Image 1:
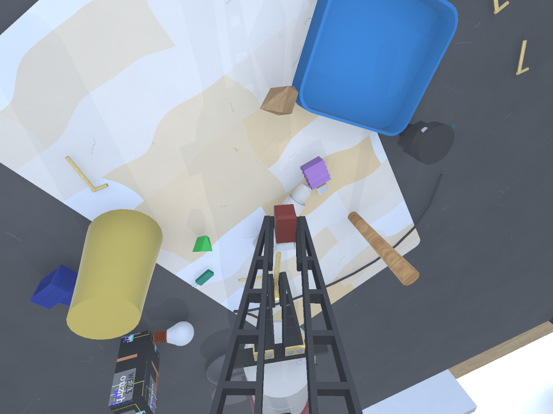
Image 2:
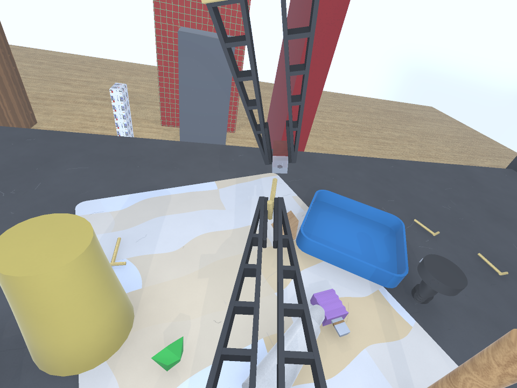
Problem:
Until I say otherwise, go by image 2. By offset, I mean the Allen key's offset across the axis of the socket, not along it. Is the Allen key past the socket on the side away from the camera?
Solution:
Yes

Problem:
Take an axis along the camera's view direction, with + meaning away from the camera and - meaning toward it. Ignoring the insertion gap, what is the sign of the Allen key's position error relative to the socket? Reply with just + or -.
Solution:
+

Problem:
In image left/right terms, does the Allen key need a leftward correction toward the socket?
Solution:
No

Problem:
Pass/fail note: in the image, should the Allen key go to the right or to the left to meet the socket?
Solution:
To the right

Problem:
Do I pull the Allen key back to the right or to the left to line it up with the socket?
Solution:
right

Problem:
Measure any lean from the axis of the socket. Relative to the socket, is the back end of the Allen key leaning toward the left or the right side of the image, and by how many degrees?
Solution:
Toward the left side, 4.0 degrees

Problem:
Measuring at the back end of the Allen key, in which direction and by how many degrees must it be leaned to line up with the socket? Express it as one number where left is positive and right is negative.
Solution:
-4.0°
